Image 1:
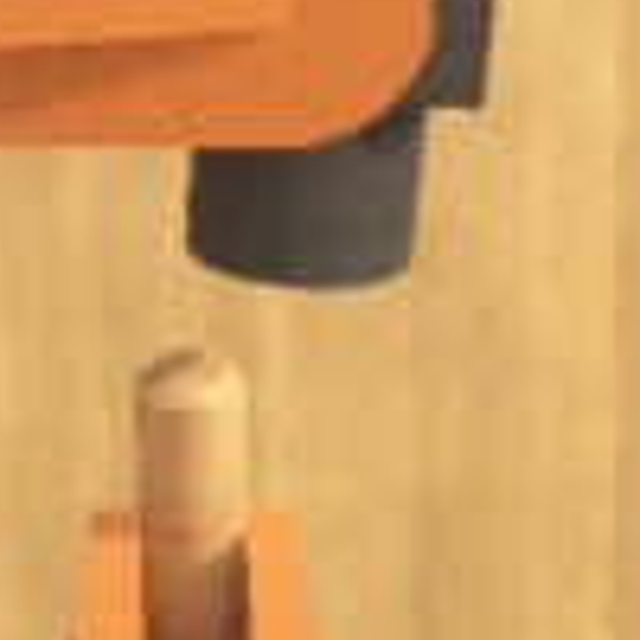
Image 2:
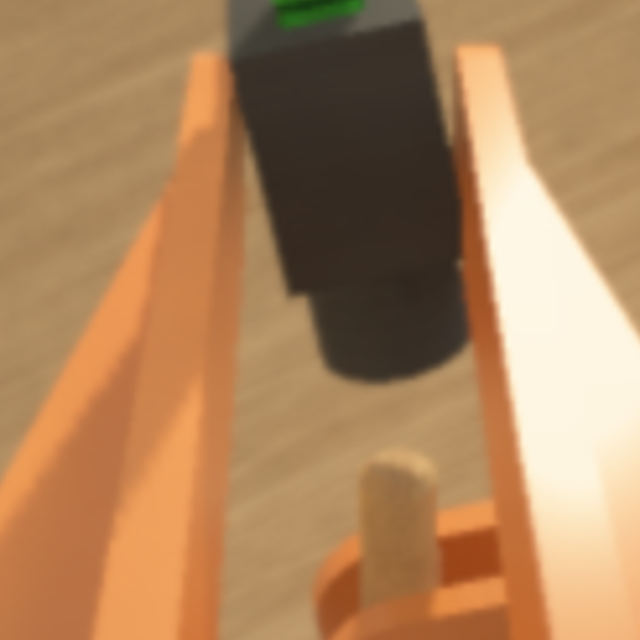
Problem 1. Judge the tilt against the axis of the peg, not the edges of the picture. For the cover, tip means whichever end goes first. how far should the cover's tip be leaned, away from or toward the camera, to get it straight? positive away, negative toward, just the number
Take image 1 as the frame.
+10.2°

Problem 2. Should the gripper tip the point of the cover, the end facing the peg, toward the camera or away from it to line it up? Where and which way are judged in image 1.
Away from it

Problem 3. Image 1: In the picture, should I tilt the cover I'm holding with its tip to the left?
No

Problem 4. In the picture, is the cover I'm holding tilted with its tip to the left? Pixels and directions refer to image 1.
Yes

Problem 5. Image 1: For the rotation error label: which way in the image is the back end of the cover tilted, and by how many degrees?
Right, 4.4°

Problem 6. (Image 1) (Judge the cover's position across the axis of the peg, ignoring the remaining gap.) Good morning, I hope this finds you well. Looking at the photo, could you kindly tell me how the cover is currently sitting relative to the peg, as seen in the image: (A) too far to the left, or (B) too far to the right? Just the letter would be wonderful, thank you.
B
